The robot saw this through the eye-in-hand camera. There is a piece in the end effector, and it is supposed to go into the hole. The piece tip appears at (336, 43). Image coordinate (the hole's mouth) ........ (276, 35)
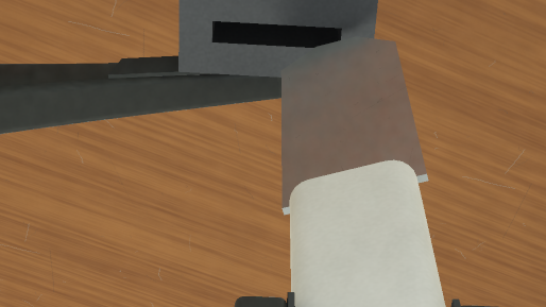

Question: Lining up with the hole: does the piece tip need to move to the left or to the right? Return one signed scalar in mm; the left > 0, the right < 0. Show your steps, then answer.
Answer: Leading end at (336, 43), hole at (276, 35)
Gap along the axis ≈ 2.8 mm
Pushed straight in, it lands at (336, 37)
Its miss has a component of 59.0 px to the right
Scale that way ≈ 5.05 px/mm
Offset = 59.0 / 5.05 = 11.7 mm
=> +11.7
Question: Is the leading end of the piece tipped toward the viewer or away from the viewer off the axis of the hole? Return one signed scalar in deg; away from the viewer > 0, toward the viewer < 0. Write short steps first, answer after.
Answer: Leading end at (336, 43)
50 mm back along its center line: (351, 163)
If it were straight, that would be at (351, 157)
The difference has a component of 5.9 px away from the viewer
At about 5.71 px/mm, that's 5.9 / 5.71 = 1.0 mm
Its tail end leans asin(1.0 / 50) = 1° that way, so its leading end points toward the viewer
=> -1
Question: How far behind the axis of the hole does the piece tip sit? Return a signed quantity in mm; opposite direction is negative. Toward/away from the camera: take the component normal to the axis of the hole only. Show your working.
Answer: Leading end at (336, 43), hole at (276, 35)
Gap along the axis ≈ 2.8 mm
Pushed straight in, it lands at (336, 37)
Its miss has a component of 6.4 px away from the viewer
Scale that way ≈ 4.85 px/mm
Offset = 6.4 / 4.85 = 1.3 mm
=> +1.3
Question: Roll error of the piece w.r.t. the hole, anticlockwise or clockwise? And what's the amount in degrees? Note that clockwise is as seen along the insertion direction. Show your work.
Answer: Across its leading end, its midline runs from (316, 48) to (356, 37)
Matched to the hole, that would run from (316, 41) to (357, 44)
So it's rolled about 18° anticlockwise
=> anticlockwise, 18°
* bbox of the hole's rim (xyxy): [212, 21, 341, 49]
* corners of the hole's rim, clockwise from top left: (212, 21), (341, 28), (340, 49), (212, 42)
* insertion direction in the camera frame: [-0.02, -0.54, 0.84]
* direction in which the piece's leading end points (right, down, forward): [-0.02, -0.56, 0.83]
